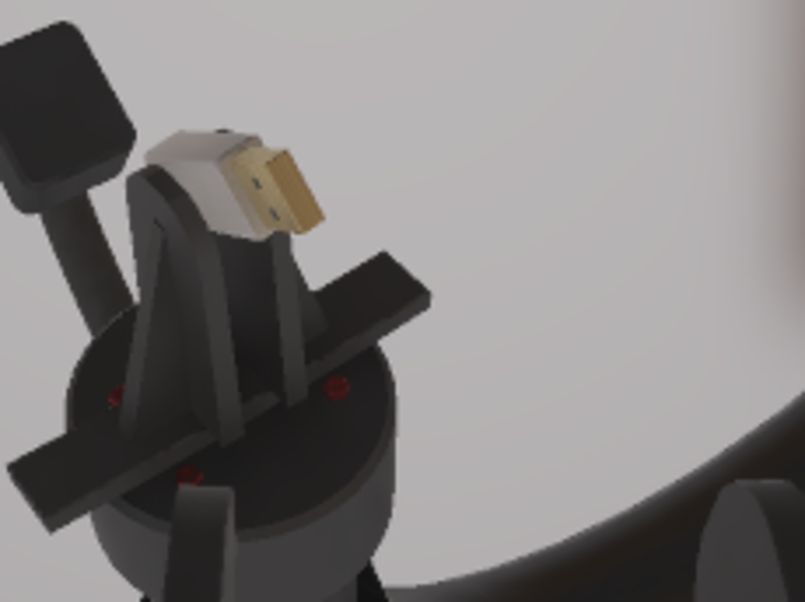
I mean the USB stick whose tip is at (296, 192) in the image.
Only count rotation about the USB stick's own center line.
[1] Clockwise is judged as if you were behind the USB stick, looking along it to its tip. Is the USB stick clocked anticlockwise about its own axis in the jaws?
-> no

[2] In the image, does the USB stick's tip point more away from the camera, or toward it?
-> toward

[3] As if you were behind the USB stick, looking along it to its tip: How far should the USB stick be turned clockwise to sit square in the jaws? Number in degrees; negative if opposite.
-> -6
